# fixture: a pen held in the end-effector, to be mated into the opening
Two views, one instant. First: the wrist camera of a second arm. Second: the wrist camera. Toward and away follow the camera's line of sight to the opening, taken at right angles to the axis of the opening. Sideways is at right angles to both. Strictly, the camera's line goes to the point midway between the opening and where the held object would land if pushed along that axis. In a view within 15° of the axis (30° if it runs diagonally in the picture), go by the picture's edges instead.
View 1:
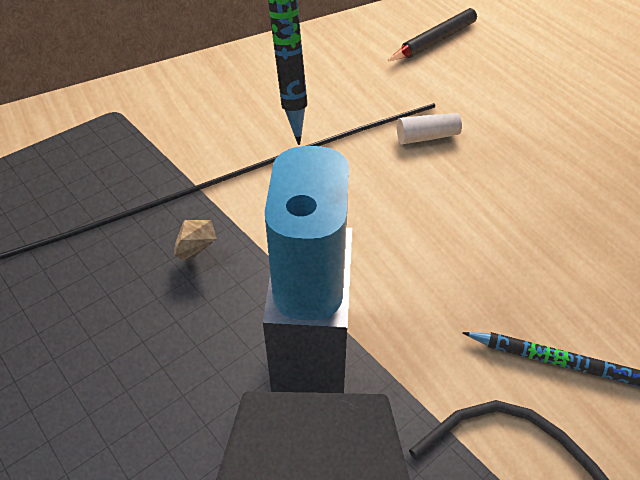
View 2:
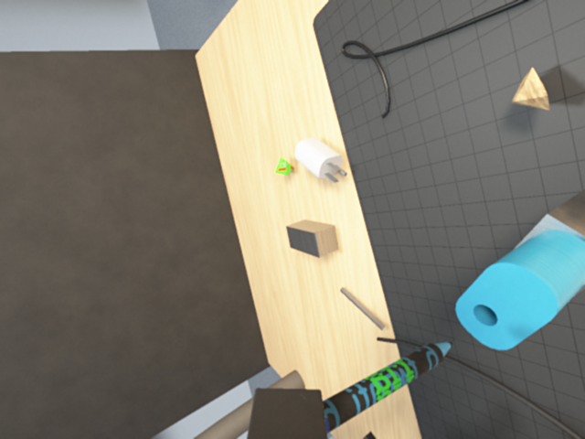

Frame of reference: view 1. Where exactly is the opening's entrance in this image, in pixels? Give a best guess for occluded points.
(301, 205)
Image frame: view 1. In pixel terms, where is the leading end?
(299, 144)
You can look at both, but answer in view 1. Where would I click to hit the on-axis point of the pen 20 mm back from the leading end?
(291, 77)
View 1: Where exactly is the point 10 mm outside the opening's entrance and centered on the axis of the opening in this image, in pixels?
(300, 181)
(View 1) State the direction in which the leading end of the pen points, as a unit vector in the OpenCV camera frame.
[0.08, 0.79, 0.61]
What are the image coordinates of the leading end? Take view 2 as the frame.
(452, 342)
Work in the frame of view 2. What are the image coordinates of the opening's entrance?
(485, 315)
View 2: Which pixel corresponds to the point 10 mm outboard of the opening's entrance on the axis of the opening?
(472, 325)
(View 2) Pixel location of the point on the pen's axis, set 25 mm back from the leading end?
(412, 366)
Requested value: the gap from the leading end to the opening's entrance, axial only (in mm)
24.2
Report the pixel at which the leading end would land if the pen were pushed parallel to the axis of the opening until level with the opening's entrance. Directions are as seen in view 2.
(484, 315)
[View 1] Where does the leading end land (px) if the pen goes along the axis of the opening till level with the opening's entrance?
(301, 205)
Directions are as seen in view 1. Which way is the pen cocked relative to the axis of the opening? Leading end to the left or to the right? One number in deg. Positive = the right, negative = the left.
+4
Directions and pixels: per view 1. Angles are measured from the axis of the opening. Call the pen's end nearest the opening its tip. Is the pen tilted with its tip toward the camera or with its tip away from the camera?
It's tilted 10° with its tip toward the camera.
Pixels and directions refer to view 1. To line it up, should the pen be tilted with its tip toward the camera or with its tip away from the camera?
Tilt it 10° with its tip away from the camera.
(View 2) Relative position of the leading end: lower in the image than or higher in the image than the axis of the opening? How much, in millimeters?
0.0 mm
